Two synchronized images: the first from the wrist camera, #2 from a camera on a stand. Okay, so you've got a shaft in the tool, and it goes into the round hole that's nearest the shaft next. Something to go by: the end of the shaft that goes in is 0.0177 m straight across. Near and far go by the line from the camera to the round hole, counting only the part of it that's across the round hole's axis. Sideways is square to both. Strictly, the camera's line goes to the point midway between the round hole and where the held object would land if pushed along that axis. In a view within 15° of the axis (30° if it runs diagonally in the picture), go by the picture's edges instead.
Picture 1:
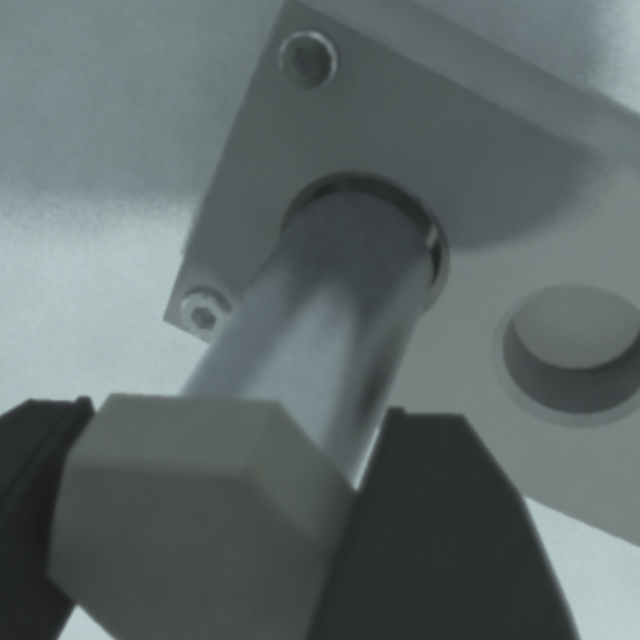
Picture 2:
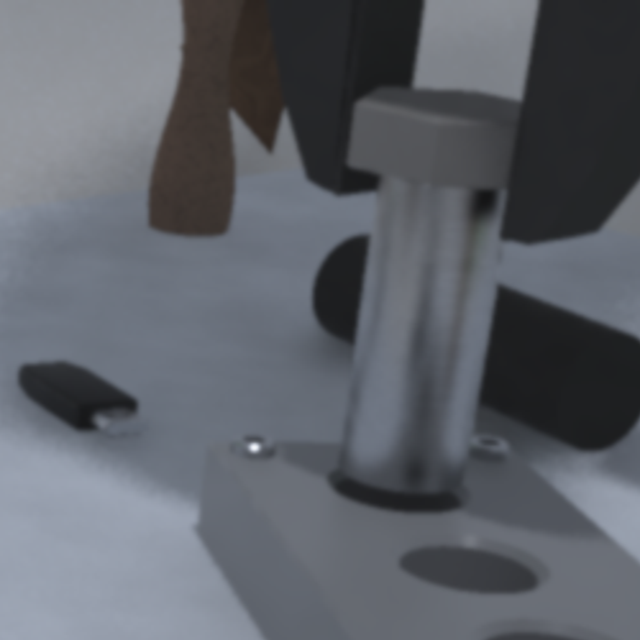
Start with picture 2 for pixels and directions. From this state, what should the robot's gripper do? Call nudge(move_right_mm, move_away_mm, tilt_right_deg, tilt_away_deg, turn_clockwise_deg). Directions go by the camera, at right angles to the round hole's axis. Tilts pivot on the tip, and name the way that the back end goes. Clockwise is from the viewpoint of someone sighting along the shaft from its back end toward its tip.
nudge(0.1, 0.0, 0, 0, 0)
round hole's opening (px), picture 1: [363, 253]
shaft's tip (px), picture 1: [357, 263]
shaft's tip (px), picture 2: [400, 471]
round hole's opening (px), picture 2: [398, 487]
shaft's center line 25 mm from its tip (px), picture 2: [427, 299]
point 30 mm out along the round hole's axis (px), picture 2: [430, 281]
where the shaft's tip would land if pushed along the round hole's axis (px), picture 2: [398, 487]
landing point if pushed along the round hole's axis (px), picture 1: [362, 253]
